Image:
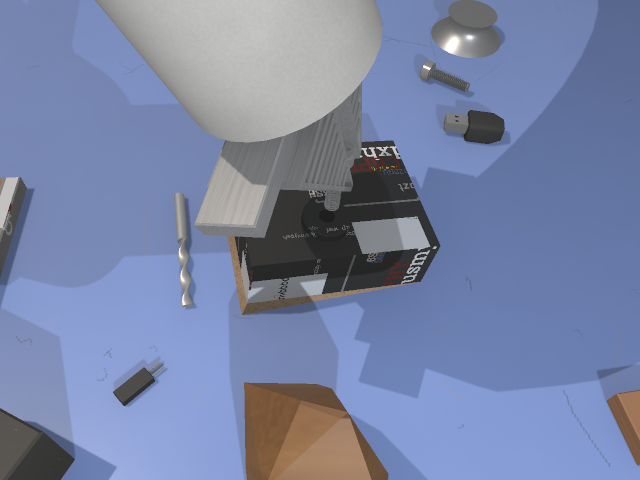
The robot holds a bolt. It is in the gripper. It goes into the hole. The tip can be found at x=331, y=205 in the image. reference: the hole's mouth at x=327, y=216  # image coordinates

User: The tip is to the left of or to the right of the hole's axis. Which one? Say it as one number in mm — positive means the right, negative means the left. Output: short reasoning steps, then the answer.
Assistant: Tip at x=331, y=205, hole at x=327, y=216
Gap along the axis ≈ 6.7 mm
Pushed straight in, it lands at x=328, y=216
Its miss has a component of 1.8 px to the right
Scale that way ≈ 2.51 px/mm
Offset = 1.8 / 2.51 = 0.7 mm
Answer: 0.7
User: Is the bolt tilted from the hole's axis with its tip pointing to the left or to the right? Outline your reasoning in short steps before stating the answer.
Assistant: Tip at x=331, y=205
10 mm back along its center line: x=334, y=187
If it were straight, that would be at x=336, y=188
The difference has a component of 2.4 px to the left
At about 2.67 px/mm, that's 2.4 / 2.67 = 0.9 mm
Its tail end leans asin(0.9 / 10) = 5° that way, so its tip points to the right
Answer: right
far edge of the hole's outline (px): x=328, y=210
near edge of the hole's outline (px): x=325, y=222
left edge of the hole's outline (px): x=318, y=213
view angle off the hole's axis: 41°
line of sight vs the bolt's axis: 43°
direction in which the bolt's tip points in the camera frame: [-0.07, 0.62, 0.78]
